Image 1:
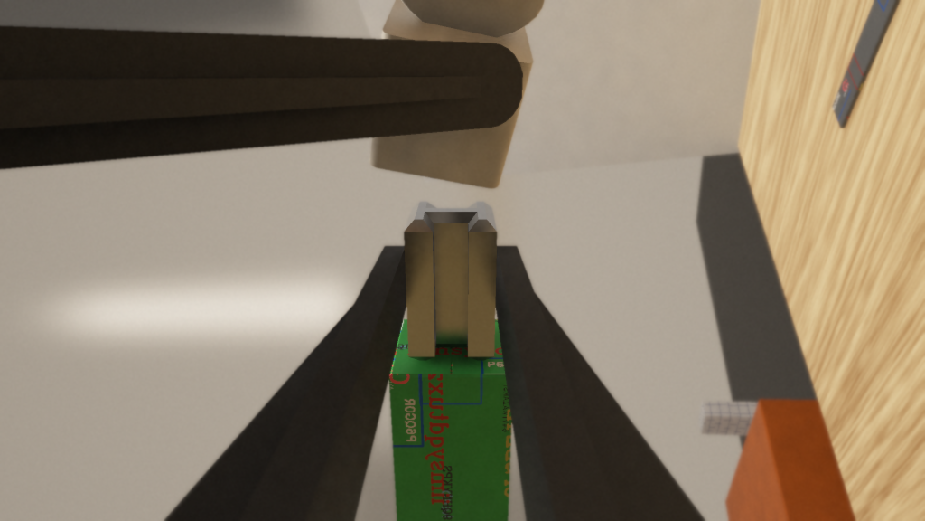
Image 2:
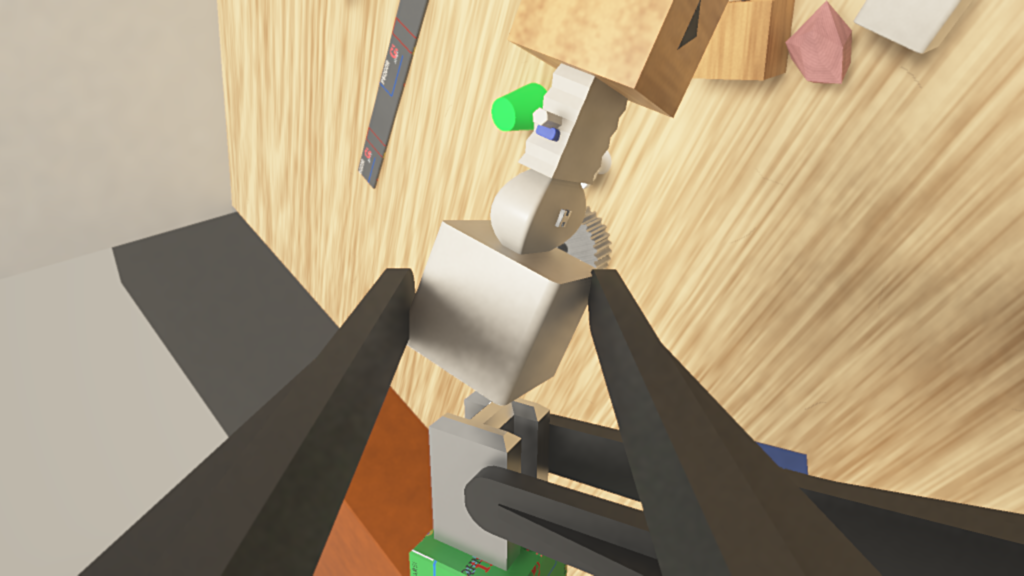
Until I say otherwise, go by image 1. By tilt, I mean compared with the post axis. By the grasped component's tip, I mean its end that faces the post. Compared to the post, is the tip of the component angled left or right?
Left.
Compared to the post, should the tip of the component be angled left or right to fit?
Right.
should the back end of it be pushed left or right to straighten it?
left
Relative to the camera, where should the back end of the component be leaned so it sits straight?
Away from the camera
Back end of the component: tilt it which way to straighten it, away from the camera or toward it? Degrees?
Away from the camera, 19.2°
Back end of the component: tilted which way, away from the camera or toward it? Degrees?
Toward the camera, 19.2°
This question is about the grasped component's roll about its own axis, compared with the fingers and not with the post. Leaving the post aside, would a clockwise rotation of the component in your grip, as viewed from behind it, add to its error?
Yes
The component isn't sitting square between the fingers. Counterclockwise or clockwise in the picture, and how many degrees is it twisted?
Clockwise, 28.5°
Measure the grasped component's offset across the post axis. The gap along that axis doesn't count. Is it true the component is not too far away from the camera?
No
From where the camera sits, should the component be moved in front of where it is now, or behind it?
in front
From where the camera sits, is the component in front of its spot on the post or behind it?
behind
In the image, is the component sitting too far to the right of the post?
No
